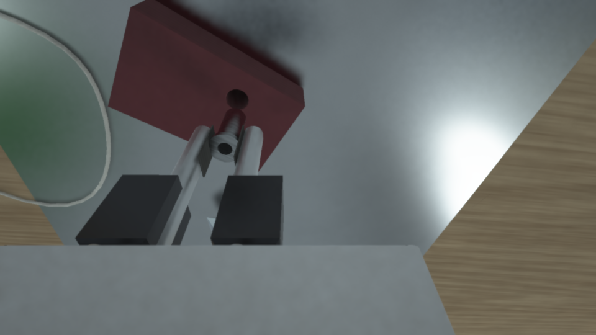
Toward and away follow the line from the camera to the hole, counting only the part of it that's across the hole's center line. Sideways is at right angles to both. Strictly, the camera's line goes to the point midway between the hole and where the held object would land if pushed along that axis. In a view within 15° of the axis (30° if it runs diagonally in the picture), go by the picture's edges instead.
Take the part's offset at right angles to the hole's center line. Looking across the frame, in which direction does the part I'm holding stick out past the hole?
To the right.

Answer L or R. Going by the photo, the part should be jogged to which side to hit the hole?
L

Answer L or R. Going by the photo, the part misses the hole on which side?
R

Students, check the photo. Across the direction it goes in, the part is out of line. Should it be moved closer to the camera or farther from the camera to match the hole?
Closer

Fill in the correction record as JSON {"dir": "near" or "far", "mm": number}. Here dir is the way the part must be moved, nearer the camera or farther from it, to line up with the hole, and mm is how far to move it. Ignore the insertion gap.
{"dir": "near", "mm": 4.2}

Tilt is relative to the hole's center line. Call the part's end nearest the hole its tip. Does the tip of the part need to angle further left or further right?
Further left

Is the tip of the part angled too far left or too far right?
Too far right

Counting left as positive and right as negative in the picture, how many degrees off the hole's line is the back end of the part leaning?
2°
